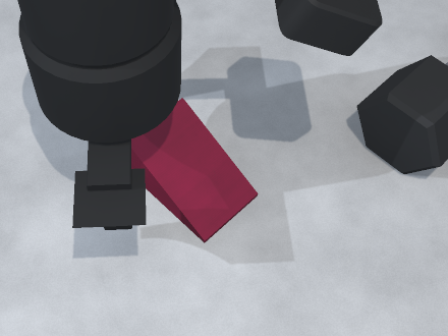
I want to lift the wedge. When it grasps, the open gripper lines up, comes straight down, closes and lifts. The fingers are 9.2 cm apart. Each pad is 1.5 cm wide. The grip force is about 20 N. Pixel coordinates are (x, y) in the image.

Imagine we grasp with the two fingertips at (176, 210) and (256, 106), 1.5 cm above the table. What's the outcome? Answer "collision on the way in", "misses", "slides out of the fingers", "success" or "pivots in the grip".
success
